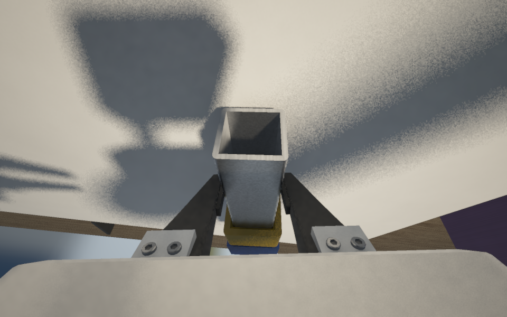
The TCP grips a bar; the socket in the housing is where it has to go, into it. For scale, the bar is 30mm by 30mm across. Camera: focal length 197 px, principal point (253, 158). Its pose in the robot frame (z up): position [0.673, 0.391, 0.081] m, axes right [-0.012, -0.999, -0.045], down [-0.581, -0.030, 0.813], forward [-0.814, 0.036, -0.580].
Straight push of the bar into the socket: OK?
Yes. It's lined up and straight, so slide it straight in.
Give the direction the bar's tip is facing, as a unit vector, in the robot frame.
[-1.00, 0.00, 0.01]
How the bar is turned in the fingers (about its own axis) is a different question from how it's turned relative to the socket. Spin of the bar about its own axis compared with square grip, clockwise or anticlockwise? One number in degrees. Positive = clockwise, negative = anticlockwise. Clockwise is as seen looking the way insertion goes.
+3.9
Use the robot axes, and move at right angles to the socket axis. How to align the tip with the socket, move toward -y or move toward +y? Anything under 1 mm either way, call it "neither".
neither
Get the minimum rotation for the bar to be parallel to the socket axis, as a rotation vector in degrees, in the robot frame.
[0, 0, 0]
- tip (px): (253, 207)
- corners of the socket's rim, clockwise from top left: (236, 189), (272, 190), (273, 228), (232, 226)
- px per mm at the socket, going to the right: 1.3
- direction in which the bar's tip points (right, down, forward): [0.01, 0.59, 0.81]
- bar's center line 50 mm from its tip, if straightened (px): (252, 174)
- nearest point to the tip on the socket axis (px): (253, 207)
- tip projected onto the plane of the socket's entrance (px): (253, 207)
